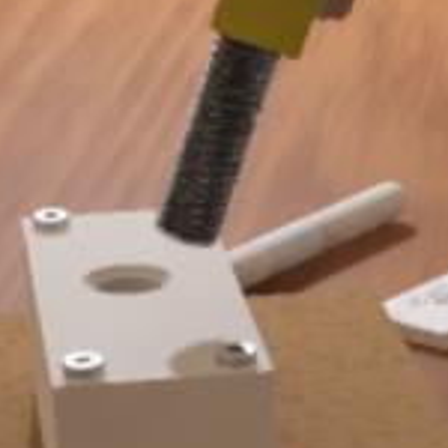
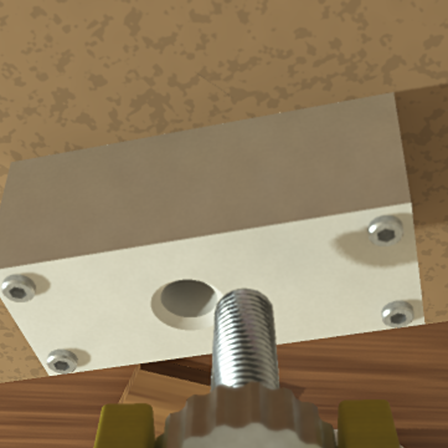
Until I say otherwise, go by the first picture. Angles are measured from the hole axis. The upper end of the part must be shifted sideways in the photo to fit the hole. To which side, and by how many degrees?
Left, 19°

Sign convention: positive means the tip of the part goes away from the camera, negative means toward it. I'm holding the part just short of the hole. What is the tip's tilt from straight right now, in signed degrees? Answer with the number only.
3

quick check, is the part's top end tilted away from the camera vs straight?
no

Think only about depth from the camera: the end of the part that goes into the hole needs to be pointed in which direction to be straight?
Toward the camera

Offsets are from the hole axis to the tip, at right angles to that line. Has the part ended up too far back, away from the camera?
No

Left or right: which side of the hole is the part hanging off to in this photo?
right

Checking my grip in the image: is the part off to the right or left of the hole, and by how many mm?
Right, 10.5 mm
